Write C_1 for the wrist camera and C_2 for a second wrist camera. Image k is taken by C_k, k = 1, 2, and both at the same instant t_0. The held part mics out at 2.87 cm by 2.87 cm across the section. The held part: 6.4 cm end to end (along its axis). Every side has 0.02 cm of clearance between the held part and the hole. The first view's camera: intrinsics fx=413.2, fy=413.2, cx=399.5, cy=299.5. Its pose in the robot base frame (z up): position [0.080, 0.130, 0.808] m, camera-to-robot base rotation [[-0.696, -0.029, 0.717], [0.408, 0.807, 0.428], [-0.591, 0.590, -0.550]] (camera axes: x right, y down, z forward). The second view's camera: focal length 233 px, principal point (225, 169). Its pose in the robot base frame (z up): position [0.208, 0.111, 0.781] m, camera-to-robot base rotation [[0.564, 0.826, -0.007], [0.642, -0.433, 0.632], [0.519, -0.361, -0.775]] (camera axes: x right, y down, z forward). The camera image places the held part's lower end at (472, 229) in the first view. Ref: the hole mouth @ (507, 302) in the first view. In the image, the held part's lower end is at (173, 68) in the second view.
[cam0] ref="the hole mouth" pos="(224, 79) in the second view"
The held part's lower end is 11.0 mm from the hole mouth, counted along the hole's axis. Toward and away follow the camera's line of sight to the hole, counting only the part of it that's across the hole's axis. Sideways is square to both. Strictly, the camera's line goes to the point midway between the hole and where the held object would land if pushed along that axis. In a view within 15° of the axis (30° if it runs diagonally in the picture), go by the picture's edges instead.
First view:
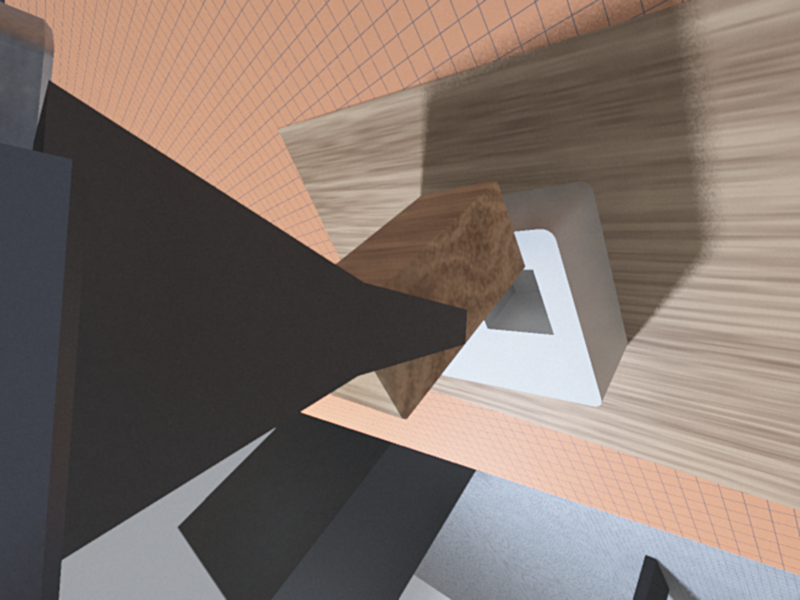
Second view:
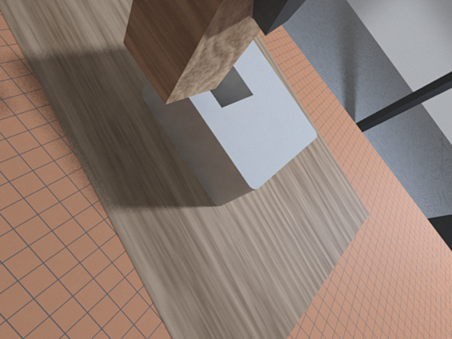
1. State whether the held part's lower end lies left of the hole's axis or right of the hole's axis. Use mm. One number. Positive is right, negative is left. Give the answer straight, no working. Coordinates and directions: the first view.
-26
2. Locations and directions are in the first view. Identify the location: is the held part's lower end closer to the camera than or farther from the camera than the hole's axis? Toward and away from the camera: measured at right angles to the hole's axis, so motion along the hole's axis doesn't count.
Closer
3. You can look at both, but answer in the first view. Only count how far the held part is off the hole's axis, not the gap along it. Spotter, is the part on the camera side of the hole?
Yes
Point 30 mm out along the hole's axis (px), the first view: (468, 354)
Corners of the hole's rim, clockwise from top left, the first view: (463, 271), (533, 269), (554, 335), (487, 329)
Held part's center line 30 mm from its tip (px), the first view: (419, 282)
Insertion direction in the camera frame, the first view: [0.59, -0.59, 0.55]
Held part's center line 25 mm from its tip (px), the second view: (198, 17)
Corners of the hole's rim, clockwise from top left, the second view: (190, 61), (226, 54), (253, 94), (221, 107)
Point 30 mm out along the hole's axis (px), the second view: (257, 36)
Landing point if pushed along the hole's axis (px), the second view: (164, 85)
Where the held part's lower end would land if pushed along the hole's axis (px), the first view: (488, 212)
